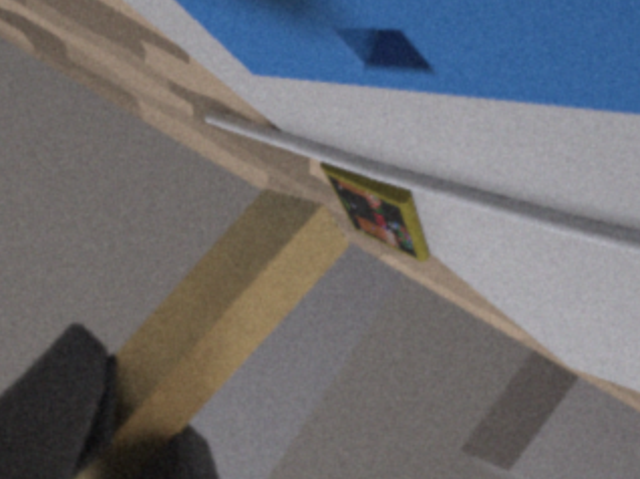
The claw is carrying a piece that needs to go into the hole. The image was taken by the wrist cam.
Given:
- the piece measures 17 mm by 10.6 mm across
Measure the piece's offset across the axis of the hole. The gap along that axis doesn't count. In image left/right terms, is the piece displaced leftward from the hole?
No

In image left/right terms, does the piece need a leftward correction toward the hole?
Yes

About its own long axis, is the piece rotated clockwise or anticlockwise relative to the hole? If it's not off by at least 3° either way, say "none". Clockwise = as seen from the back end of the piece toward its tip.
none

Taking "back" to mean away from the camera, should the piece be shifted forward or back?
back

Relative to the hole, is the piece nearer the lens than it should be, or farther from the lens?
Nearer

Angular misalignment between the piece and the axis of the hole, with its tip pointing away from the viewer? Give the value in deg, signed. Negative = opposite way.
9

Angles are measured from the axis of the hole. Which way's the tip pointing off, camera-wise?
Away from the camera.

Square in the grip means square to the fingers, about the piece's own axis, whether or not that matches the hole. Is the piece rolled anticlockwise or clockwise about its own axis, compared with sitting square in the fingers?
clockwise

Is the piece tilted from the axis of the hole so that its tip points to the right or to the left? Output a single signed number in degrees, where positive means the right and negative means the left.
10

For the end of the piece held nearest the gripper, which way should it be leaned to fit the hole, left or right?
right

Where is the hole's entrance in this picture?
x=379, y=50

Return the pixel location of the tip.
x=307, y=214

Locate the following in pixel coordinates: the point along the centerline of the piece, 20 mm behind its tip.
x=233, y=296

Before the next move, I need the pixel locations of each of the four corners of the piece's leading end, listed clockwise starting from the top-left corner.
x=265, y=186, x=324, y=202, x=350, y=244, x=291, y=225

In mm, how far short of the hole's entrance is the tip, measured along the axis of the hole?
30.4 mm

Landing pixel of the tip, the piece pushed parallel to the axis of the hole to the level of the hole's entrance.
x=405, y=60

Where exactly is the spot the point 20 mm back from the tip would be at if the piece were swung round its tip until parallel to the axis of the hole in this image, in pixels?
x=246, y=309

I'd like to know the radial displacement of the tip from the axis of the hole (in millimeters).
5.0 mm
